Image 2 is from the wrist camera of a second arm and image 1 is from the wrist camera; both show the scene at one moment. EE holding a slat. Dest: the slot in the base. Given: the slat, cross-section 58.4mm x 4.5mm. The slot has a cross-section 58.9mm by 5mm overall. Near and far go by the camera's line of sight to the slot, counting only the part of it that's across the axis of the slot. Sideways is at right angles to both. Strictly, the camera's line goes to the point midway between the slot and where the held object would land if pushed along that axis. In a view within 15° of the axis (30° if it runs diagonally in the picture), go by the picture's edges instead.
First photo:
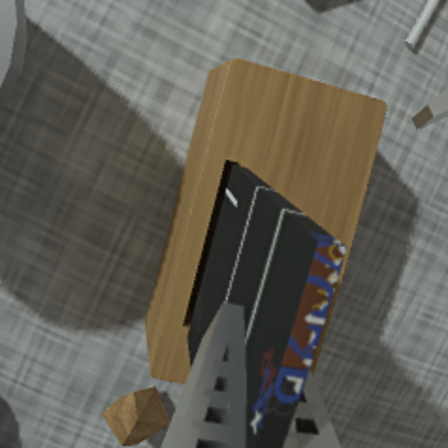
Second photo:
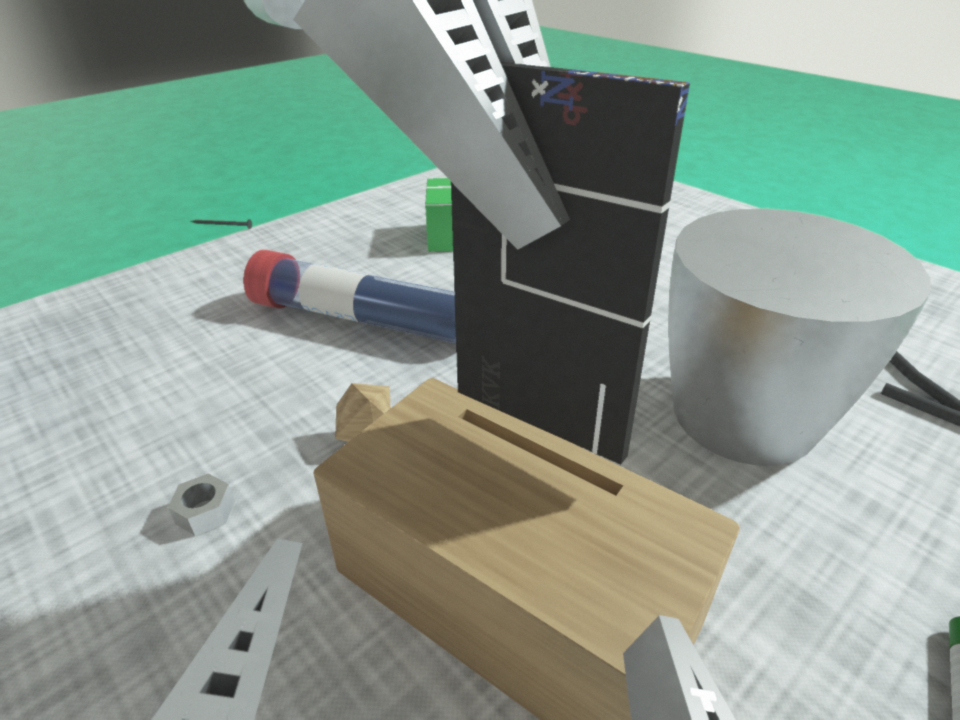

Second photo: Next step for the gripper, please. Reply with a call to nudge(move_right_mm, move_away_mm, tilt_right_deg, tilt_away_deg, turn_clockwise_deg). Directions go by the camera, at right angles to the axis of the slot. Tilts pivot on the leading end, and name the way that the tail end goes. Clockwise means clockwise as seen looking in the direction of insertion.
nudge(0.1, 0.0, 0, -3, 0)
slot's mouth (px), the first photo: (210, 246)
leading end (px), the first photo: (216, 255)
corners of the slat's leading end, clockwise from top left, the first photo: (233, 164), (247, 167), (200, 339), (186, 337)
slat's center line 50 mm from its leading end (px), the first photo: (236, 310)
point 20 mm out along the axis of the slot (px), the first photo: (220, 261)
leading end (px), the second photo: (536, 422)
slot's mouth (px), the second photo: (535, 449)
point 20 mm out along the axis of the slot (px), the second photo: (538, 401)
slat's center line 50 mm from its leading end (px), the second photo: (545, 275)
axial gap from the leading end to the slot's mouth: 12 mm
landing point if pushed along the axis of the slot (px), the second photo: (535, 449)
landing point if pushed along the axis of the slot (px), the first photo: (210, 247)
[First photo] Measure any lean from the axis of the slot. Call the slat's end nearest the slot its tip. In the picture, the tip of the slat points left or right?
right
